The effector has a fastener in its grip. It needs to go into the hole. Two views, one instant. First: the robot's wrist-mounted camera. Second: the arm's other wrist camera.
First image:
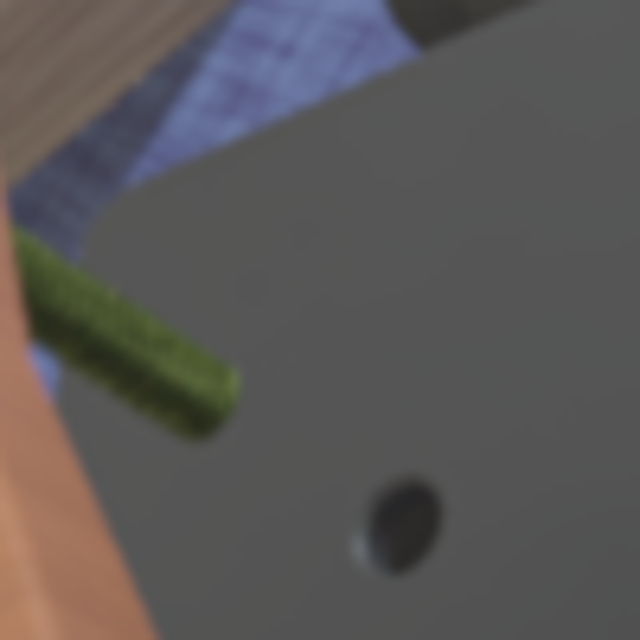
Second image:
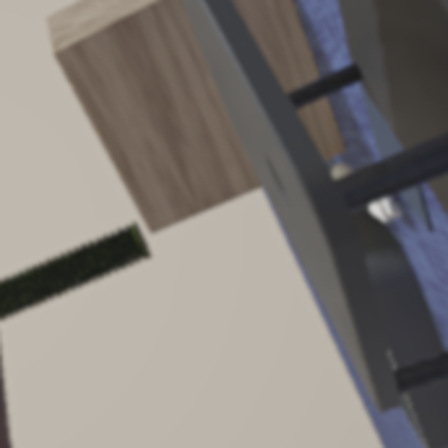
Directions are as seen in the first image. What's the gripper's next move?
It's lined up and straight, so slide it straight in.
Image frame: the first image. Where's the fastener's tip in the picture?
(209, 404)
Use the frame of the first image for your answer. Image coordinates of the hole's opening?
(397, 526)
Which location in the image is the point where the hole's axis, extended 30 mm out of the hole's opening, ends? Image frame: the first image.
(168, 378)
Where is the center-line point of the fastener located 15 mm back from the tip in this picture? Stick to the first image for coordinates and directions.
(85, 325)
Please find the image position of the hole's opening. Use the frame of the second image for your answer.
(278, 182)
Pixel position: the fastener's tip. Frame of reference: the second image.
(143, 239)
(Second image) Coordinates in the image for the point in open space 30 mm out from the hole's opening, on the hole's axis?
(117, 250)
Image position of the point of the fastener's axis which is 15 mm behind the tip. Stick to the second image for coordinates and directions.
(68, 271)
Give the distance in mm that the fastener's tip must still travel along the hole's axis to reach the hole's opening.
24.9 mm
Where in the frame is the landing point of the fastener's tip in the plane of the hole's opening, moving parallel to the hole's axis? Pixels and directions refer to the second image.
(278, 182)
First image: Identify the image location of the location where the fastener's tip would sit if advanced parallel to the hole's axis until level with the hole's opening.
(397, 526)
